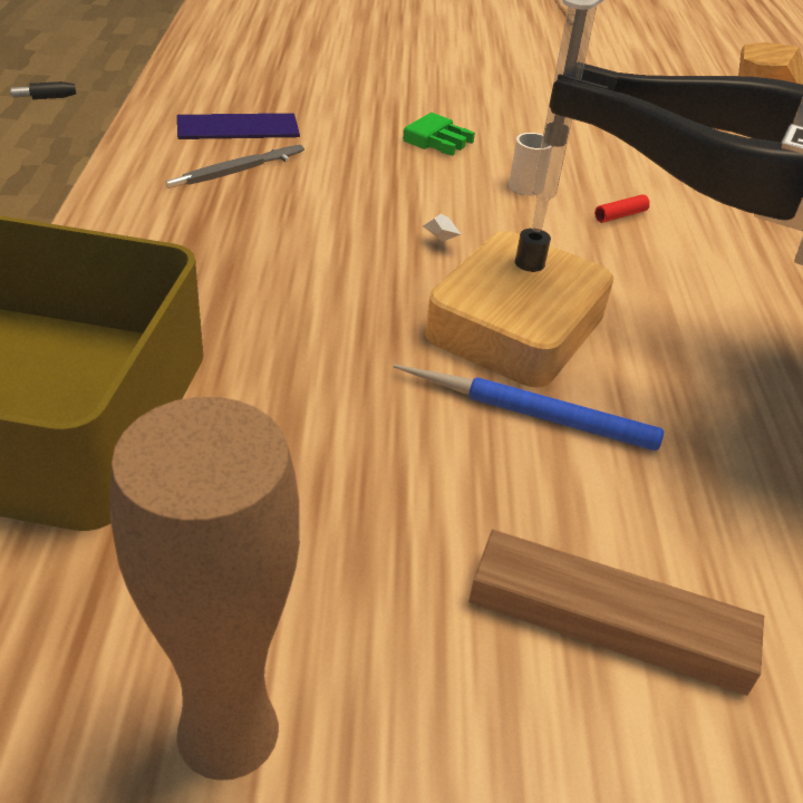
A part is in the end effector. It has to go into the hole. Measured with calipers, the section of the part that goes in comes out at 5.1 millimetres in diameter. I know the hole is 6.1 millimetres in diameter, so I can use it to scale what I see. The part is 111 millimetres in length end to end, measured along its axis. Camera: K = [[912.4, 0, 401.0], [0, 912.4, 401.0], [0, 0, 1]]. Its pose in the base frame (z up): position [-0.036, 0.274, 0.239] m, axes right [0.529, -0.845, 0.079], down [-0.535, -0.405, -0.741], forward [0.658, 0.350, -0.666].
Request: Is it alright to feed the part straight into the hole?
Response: Yes. It's lined up and straight, so push it straight in.
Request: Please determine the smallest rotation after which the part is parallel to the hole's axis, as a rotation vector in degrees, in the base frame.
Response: [0, 0, 0]
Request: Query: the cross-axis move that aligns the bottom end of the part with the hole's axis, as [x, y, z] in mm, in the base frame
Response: [0.1, 0.0, 0.0]
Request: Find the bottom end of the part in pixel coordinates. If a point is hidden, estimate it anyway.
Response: (536, 229)
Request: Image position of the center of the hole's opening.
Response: (535, 236)
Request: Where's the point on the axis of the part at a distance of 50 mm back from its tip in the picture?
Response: (559, 118)
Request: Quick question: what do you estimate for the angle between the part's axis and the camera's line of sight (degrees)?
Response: 60.0°
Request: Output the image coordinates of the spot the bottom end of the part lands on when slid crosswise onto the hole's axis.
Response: (536, 229)
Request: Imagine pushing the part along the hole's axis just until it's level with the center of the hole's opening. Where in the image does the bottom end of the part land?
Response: (535, 236)
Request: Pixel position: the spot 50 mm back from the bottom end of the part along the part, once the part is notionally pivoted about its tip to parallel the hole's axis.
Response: (559, 118)
